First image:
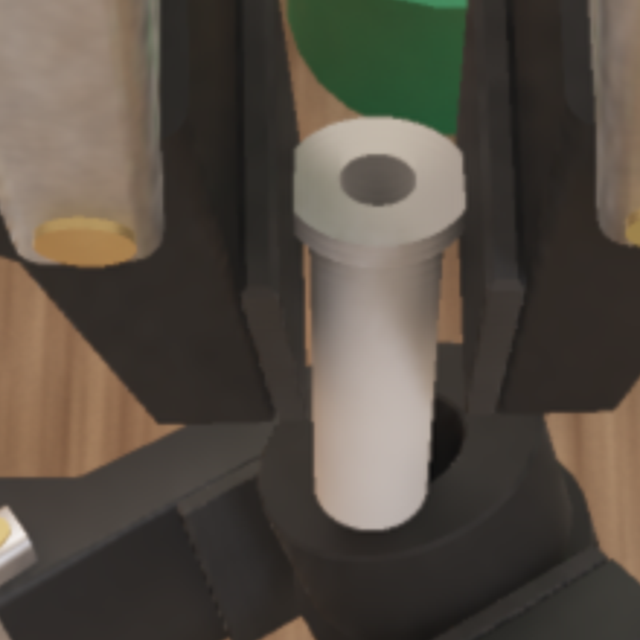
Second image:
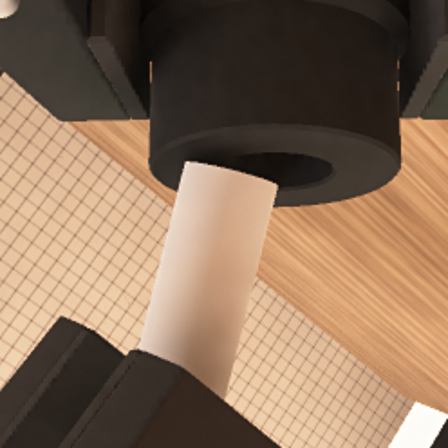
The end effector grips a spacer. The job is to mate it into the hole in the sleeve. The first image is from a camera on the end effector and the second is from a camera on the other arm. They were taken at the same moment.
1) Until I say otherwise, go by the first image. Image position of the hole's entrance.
(395, 442)
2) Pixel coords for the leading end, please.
(370, 484)
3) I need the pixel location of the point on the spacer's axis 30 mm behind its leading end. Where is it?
(376, 221)
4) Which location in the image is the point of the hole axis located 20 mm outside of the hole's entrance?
(325, 272)
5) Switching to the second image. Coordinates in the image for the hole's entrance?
(274, 173)
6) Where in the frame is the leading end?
(231, 174)
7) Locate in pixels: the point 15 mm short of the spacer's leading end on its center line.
(195, 320)
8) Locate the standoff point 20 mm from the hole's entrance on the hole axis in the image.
(275, 364)
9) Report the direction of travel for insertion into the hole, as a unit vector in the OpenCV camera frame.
[0.00, -0.96, 0.27]
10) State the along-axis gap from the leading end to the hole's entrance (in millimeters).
1.7 mm
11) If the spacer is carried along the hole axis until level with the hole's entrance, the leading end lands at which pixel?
(231, 158)
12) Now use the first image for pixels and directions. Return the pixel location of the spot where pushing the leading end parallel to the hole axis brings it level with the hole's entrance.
(376, 497)
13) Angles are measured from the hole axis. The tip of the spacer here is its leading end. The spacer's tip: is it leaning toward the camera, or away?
away
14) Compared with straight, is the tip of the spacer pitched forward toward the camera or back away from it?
The tip is pitched back away from the camera.
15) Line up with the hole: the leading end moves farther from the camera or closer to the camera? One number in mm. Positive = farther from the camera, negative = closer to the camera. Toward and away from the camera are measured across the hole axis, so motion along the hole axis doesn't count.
5.4
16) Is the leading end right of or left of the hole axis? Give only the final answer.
left
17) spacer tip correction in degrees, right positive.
15.4
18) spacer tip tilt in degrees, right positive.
-15.4
